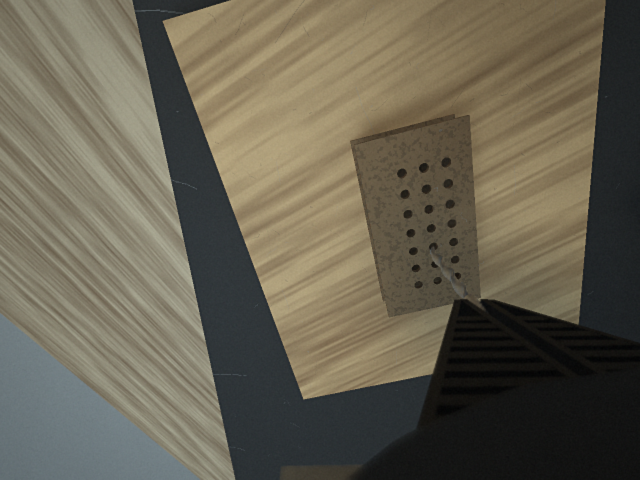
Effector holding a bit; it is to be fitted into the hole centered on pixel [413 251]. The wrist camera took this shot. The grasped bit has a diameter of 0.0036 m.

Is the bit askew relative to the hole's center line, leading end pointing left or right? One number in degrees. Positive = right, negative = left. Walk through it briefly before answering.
Leading end at [432, 251]
20 mm back along its center line: [454, 279]
If it were straight, that would be at [455, 278]
The difference has a component of 0.5 px left
At about 3.24 px/mm, that's 0.5 / 3.24 = 0.2 mm
Its tail end leans asin(0.2 / 20) = 1° that way, so its leading end points right
=> 1
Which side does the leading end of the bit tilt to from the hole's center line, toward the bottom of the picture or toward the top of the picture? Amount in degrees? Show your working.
Leading end at [432, 251]
20 mm back along its center line: [454, 279]
If it were straight, that would be at [455, 278]
The difference has a component of 1.4 px toward the bottom of the picture
At about 2.9 px/mm, that's 1.4 / 2.9 = 0.5 mm
Its tail end leans asin(0.5 / 20) = 1° that way, so its leading end points toward the top of the picture
=> up, 1°
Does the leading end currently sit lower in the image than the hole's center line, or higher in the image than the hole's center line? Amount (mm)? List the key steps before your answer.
Leading end at [432, 251], hole at [413, 251]
Gap along the axis ≈ 22.1 mm
Pushed straight in, it lands at [414, 229]
Its miss has a component of 22.0 px toward the top of the picture
Scale that way ≈ 2.14 px/mm
Offset = 22.0 / 2.14 = 10.3 mm
=> higher, 10.3 mm
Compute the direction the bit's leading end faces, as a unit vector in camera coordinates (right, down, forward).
[-0.01, -0.41, 0.91]
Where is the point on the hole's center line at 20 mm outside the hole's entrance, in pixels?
[428, 273]
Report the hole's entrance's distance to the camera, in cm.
14.6 cm
